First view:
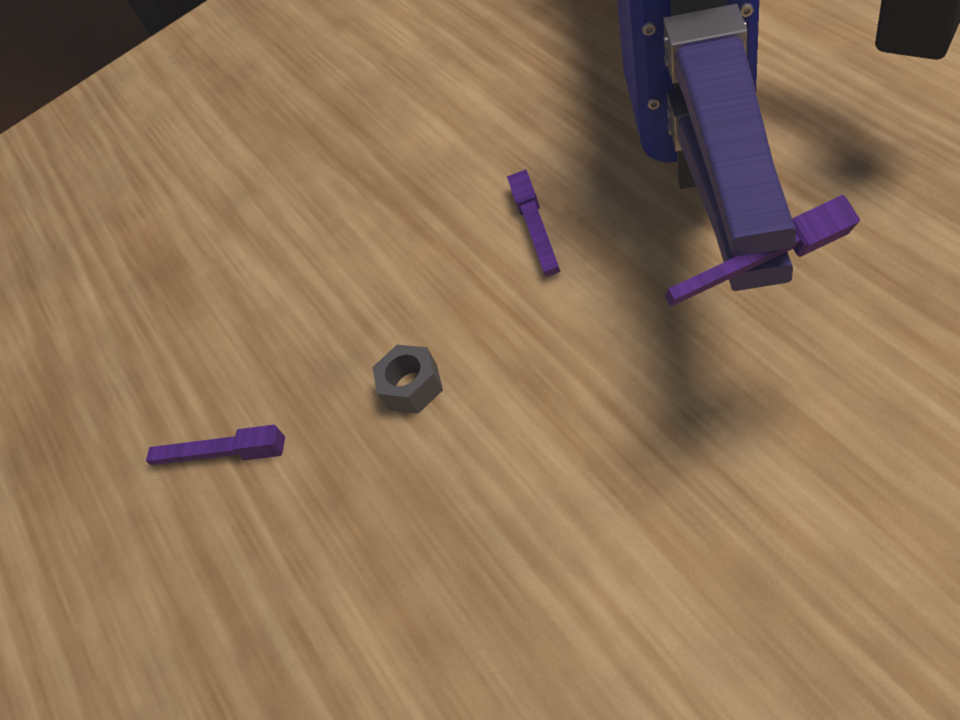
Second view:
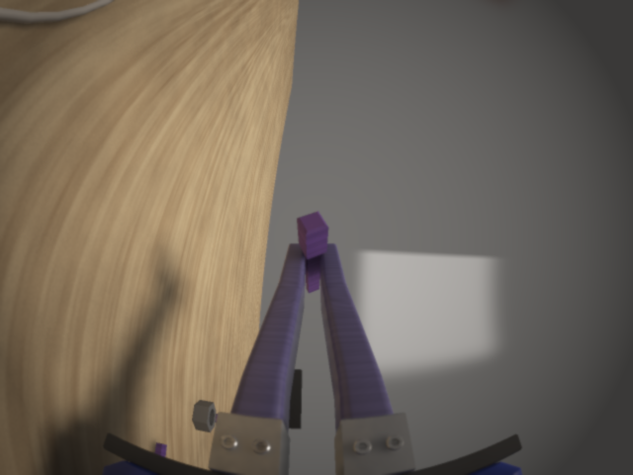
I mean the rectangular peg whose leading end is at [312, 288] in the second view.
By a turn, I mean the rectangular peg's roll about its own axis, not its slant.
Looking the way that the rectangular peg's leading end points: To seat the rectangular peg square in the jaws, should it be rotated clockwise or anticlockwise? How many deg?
24° clockwise
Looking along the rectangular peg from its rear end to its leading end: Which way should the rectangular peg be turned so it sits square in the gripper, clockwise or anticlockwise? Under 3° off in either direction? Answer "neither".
clockwise
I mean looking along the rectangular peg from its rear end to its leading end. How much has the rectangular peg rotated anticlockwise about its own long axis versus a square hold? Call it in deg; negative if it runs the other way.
24
